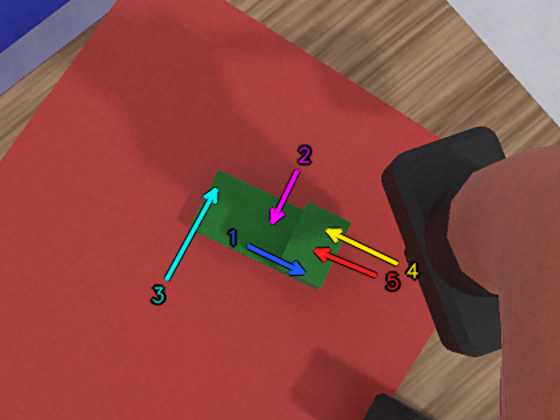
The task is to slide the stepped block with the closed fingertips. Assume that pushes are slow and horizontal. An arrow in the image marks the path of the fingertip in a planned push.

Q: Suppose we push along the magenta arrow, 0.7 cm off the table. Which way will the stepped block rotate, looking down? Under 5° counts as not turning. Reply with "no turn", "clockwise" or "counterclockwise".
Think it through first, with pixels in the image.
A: The push goes from [296, 171] to [272, 221].
In the image, it goes mostly down.
The center of mass is at [290, 238].
The push's line passes left of the center of mass.
Pushing down, left of the center of mass, turns it counterclockwise.
Answer: counterclockwise
